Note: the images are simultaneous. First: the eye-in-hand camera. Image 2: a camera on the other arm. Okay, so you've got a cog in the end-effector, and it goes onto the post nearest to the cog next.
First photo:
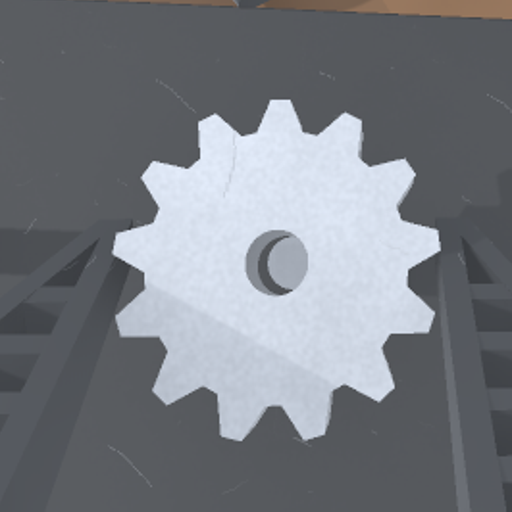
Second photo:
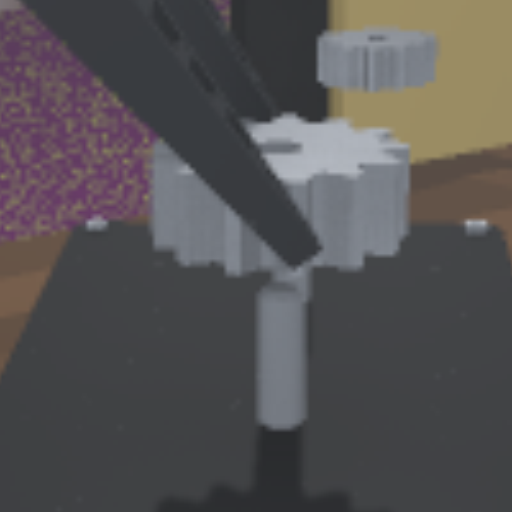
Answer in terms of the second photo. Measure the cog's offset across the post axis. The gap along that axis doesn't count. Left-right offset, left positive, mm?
1 mm

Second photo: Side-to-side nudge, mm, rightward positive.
1 mm

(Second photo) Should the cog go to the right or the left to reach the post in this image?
The right
